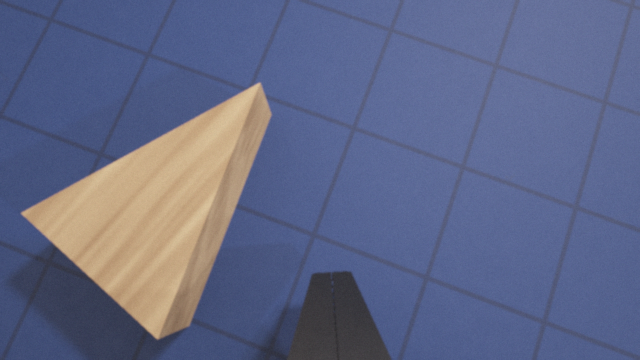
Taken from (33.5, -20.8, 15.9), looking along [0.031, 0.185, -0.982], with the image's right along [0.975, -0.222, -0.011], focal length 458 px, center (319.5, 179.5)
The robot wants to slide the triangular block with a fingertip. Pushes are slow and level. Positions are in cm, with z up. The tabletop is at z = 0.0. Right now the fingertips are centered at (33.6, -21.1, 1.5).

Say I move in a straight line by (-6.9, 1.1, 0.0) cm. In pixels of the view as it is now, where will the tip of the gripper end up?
(103, 291)

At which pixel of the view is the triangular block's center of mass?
(165, 213)

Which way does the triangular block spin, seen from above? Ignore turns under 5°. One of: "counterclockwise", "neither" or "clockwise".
clockwise
